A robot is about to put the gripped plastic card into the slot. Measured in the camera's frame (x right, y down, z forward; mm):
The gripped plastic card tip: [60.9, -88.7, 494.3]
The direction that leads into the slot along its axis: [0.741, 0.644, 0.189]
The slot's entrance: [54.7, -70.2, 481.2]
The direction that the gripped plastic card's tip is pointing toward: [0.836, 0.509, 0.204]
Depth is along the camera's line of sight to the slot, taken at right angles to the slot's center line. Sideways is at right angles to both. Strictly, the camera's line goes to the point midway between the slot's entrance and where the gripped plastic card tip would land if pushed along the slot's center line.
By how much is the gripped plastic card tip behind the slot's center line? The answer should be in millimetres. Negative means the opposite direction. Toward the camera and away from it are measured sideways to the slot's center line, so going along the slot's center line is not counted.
17.6
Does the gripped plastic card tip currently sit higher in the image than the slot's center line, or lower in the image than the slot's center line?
Higher
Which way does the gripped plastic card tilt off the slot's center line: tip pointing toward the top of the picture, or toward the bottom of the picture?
Up
